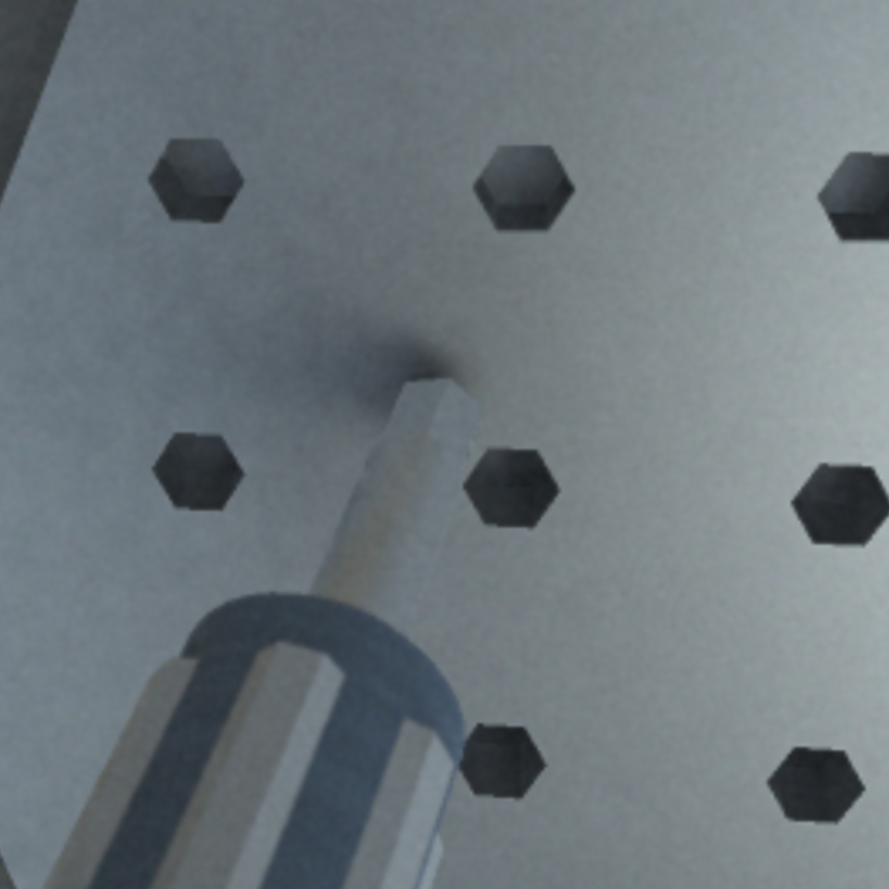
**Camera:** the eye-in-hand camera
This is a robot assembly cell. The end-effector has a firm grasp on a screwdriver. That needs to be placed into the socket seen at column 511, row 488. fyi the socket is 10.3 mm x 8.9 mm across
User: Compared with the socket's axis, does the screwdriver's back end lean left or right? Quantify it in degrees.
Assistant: 12° left
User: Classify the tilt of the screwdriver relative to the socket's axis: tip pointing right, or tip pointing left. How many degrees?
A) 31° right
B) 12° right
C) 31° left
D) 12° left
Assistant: B
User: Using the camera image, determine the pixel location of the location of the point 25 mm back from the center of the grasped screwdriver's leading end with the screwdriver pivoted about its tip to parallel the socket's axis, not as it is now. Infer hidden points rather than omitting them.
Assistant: (433, 503)
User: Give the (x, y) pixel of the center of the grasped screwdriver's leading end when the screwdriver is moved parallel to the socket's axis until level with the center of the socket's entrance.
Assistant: (442, 396)
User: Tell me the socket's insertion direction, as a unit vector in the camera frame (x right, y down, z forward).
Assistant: [0.17, -0.28, 0.94]
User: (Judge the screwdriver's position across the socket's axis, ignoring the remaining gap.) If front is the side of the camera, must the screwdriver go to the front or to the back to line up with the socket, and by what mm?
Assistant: To the back, 9.9 mm.
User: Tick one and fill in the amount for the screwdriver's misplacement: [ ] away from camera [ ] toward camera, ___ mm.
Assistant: Toward camera, 9.9 mm
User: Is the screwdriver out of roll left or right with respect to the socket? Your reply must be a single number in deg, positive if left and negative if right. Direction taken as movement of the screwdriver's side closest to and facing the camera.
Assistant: 17
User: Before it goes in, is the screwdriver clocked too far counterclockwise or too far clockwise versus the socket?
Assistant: counterclockwise
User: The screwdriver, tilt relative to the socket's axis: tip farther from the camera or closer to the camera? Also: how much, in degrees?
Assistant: 19° closer
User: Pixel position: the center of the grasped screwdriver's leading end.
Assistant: (441, 409)
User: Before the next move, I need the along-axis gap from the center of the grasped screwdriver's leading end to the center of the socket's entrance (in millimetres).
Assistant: 3.9
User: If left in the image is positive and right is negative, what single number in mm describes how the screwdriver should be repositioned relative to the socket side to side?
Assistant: -7.4 mm
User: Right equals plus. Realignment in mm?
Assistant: 7.4 mm
